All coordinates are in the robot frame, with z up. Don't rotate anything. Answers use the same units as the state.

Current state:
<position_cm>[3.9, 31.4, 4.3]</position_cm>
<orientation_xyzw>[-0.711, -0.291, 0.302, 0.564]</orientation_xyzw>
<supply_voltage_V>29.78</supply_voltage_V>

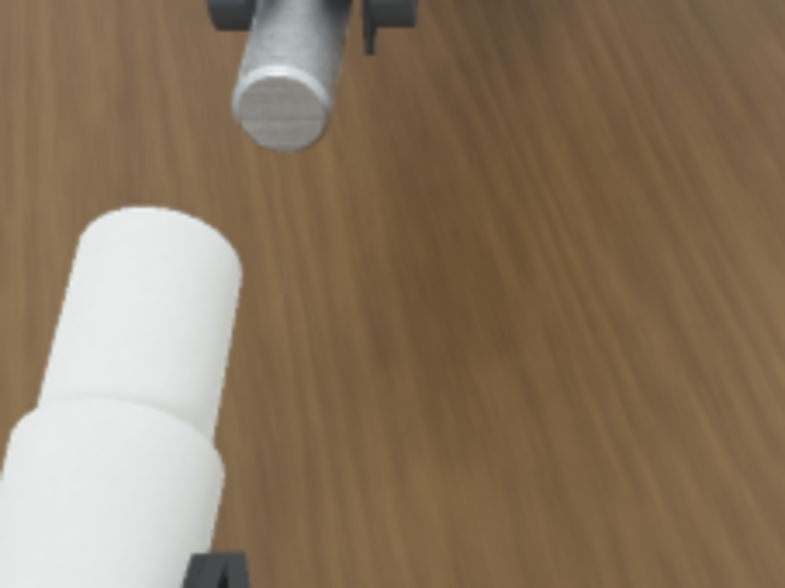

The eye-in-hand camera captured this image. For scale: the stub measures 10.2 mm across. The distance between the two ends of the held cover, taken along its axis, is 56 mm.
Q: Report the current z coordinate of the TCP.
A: 4.3
